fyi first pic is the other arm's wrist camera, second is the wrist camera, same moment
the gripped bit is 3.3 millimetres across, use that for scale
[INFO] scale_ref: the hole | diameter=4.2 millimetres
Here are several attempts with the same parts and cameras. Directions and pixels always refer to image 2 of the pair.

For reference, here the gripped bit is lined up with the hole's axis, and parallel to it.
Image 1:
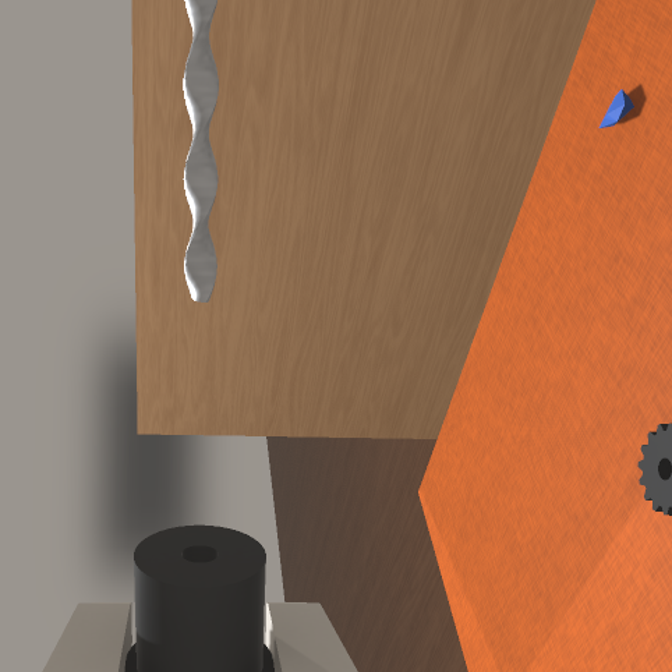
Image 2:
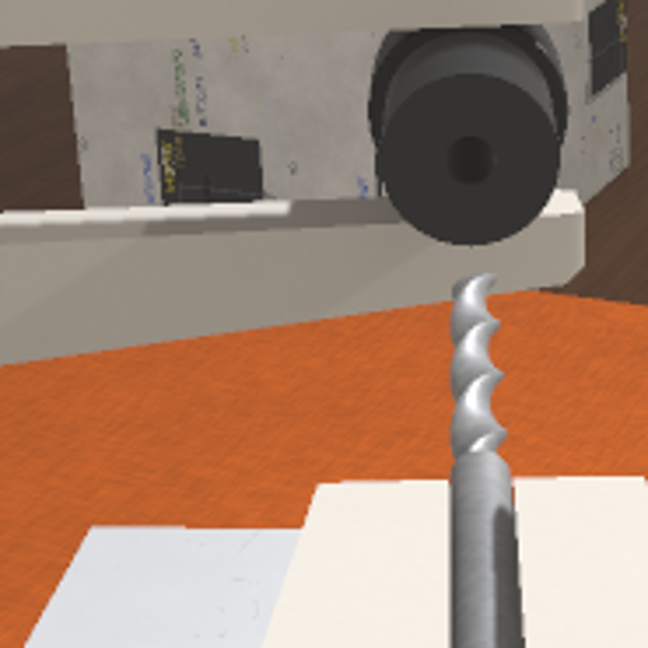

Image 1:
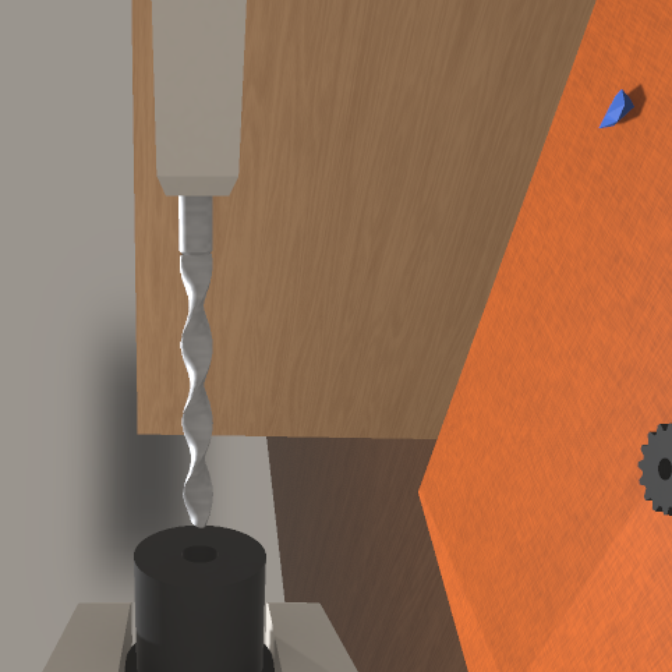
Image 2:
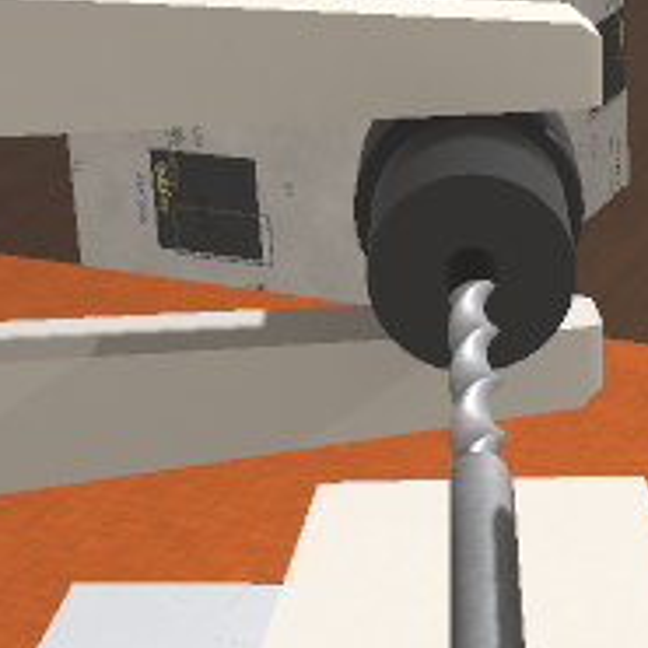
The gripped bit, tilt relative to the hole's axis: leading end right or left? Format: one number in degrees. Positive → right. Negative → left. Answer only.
0
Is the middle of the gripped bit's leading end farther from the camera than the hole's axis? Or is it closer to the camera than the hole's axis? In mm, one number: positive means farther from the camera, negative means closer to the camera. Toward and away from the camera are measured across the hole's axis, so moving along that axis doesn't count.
-0.2

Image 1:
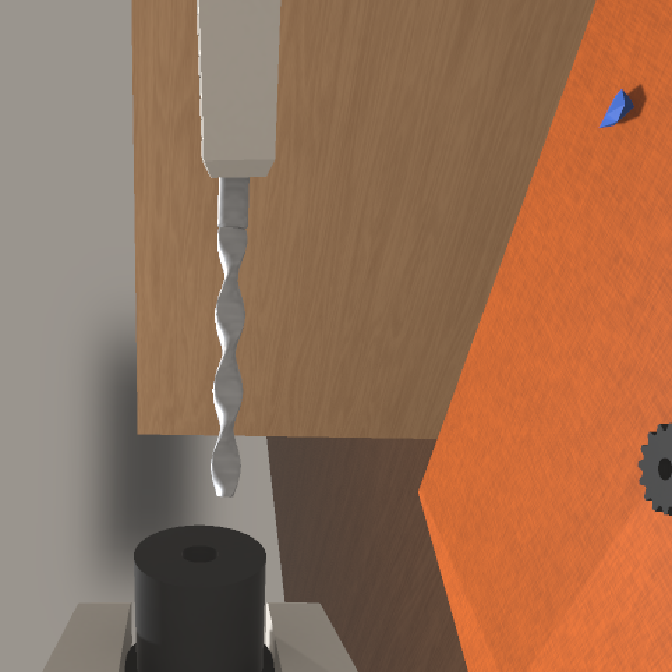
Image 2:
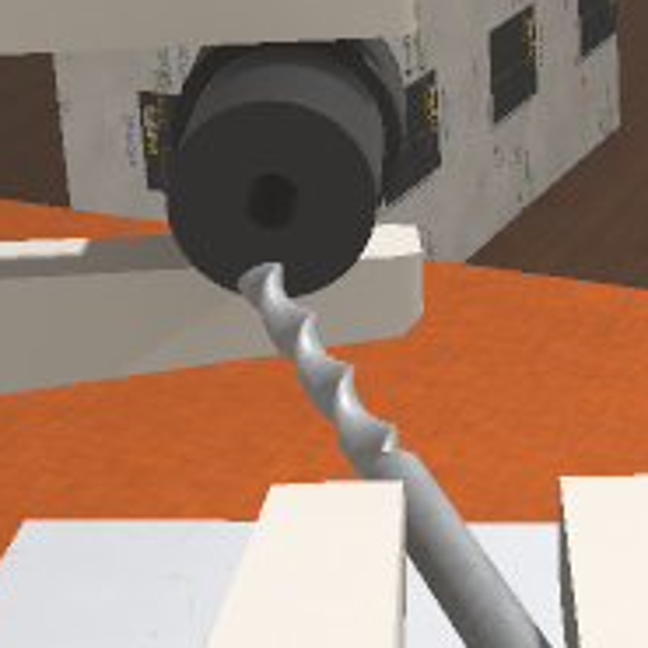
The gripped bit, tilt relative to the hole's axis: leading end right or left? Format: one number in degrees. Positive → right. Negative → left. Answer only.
-19
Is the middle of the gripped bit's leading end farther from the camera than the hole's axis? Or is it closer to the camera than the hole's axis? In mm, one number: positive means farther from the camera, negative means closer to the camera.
2.7
